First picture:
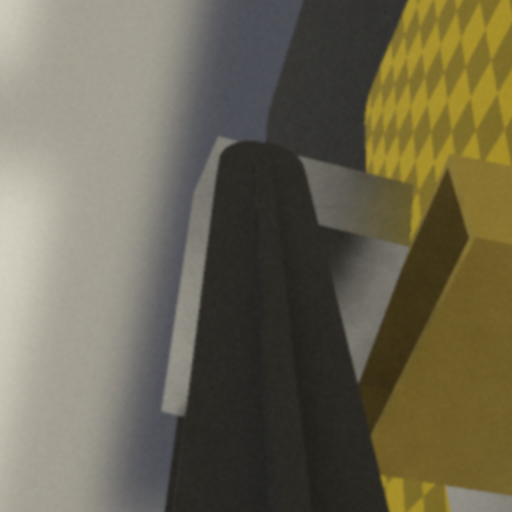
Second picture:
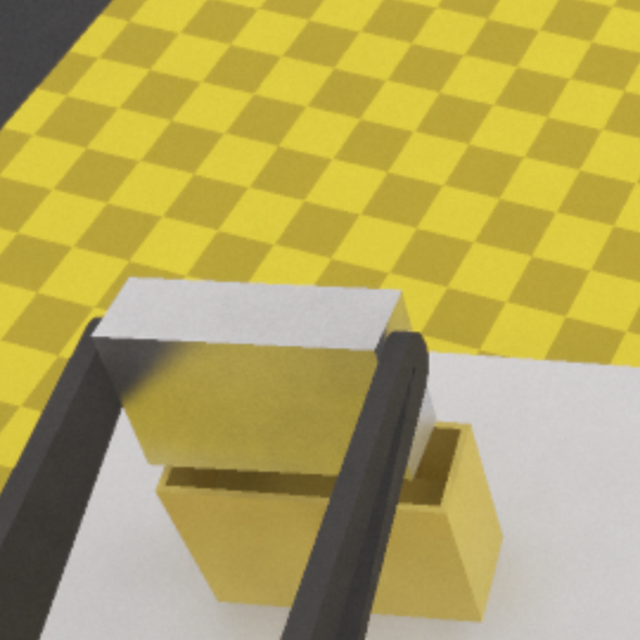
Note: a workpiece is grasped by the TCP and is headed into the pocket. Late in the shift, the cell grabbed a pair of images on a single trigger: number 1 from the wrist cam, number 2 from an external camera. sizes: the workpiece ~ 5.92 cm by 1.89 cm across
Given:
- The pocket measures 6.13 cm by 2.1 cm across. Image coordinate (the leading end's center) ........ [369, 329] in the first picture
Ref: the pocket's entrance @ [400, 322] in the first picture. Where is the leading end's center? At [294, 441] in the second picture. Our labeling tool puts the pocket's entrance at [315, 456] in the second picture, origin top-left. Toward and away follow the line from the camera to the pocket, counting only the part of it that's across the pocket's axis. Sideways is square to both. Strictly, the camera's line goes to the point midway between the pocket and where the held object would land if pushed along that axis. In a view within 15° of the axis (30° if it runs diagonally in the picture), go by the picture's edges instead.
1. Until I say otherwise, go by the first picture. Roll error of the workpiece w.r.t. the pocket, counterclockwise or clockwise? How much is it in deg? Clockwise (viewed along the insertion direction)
clockwise, 1.0 degrees
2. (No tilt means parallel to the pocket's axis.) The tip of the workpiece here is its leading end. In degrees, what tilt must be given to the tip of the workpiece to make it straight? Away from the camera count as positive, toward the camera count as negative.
+9.1°
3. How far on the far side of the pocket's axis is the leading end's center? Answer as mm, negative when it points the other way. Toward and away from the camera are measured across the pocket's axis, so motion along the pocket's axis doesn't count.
2.4
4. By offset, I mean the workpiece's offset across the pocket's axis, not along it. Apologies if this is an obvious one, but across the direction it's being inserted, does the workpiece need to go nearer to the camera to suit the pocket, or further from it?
nearer
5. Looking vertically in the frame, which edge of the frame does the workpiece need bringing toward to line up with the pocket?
The top edge
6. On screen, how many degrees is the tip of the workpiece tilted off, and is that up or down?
4.4°, down
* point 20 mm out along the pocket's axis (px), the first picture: [301, 304]
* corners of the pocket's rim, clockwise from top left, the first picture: [447, 166], [469, 238], [358, 459], [350, 382]
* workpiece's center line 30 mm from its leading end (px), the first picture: [223, 292]
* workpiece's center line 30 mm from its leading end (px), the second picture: [258, 339]
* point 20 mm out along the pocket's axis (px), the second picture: [292, 403]
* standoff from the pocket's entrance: 5.2 mm
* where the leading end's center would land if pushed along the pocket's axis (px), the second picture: [300, 455]
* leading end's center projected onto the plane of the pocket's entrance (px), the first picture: [394, 334]
